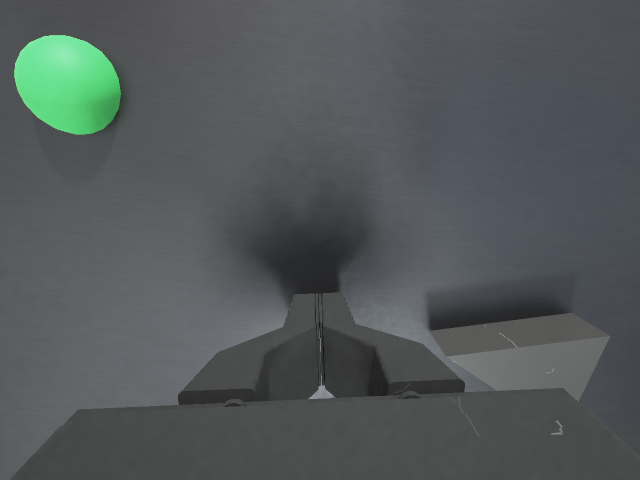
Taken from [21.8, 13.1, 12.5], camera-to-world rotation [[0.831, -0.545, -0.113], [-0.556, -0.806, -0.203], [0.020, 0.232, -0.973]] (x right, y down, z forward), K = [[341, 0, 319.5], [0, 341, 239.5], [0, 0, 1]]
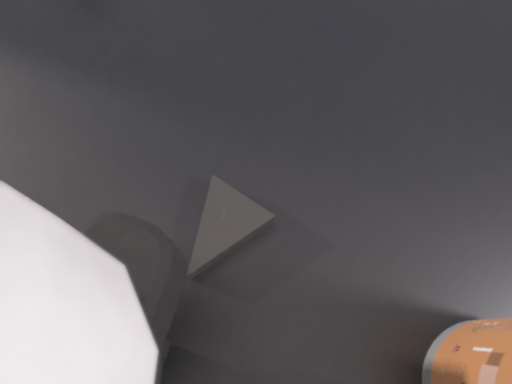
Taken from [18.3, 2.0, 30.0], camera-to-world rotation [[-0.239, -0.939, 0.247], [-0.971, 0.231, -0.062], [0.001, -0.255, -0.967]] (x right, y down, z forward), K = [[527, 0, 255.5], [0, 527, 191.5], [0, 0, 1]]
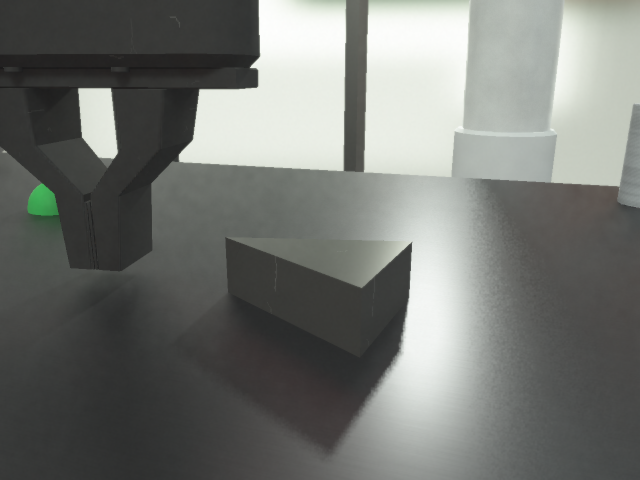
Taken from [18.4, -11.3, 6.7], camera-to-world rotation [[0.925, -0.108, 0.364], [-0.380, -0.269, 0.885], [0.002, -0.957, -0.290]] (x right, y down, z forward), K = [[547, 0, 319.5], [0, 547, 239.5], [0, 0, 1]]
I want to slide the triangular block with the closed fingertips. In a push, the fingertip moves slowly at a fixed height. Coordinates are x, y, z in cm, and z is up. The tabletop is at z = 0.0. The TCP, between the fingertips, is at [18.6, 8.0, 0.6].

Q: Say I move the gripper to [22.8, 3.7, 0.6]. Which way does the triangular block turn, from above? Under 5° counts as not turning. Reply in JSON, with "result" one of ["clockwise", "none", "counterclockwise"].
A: {"result": "none"}
